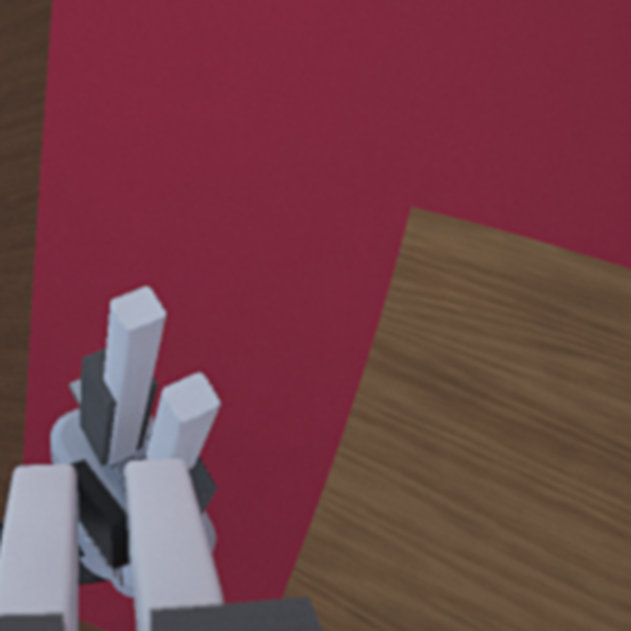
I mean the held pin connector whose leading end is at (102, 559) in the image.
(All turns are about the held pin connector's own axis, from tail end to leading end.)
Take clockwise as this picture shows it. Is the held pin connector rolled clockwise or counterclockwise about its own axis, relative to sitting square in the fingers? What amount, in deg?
23° counterclockwise
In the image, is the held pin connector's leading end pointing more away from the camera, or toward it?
Away
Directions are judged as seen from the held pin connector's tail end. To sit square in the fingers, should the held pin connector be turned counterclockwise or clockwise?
Clockwise
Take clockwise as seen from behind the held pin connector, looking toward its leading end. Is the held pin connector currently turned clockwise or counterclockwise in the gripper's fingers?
Counterclockwise
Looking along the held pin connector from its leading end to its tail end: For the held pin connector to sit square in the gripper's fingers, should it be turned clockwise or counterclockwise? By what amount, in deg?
23° counterclockwise
